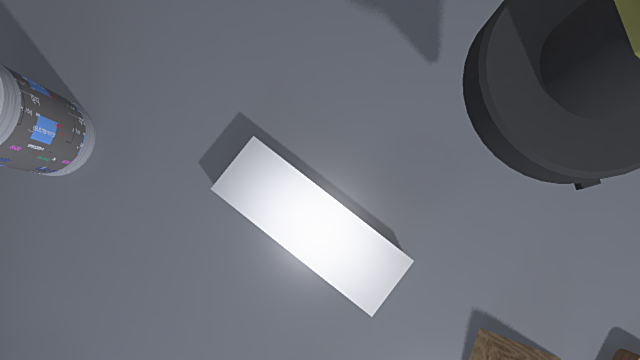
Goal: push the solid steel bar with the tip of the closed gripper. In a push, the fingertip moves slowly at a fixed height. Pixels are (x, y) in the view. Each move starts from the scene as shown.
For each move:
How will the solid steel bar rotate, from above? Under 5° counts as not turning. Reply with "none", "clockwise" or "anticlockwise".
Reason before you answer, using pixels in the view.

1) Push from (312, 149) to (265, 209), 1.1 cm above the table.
Center of mass: (311, 224)
Looking along the push, its line passes 3.1 cm right of the center of mass.
Pushing on the right turns it counterclockwise.
Answer: anticlockwise

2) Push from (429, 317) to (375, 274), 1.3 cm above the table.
Center of mass: (311, 224)
The line of the push goes through the center of mass.
That leaves almost no lever to turn it.
Answer: none

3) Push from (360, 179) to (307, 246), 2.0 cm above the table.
Center of mass: (311, 224)
Looking along the push, its line passes 0.7 cm left of the center of mass.
Pushing on the left turns it clockwise.
Answer: clockwise

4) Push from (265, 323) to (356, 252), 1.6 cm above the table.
Center of mass: (311, 224)
Looking along the push, its line passes 3.2 cm right of the center of mass.
Pushing on the right turns it counterclockwise.
Answer: anticlockwise

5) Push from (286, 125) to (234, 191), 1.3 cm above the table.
Center of mass: (311, 224)
Looking along the push, its line passes 5.4 cm right of the center of mass.
Pushing on the right turns it counterclockwise.
Answer: anticlockwise
